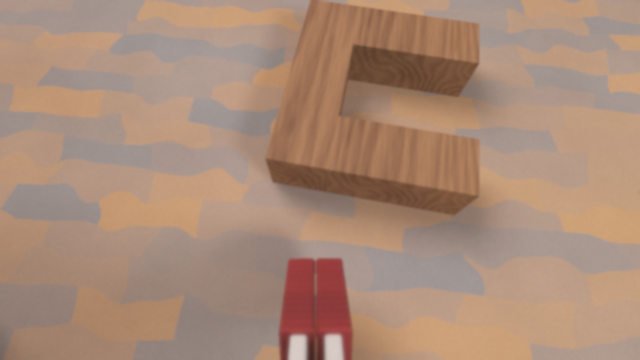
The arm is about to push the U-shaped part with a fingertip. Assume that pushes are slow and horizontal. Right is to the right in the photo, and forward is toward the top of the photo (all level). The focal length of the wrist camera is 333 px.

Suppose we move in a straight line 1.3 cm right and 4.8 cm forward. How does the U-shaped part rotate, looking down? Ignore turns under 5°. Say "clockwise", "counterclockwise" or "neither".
neither

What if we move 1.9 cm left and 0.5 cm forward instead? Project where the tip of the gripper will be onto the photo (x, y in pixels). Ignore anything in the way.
[256, 271]
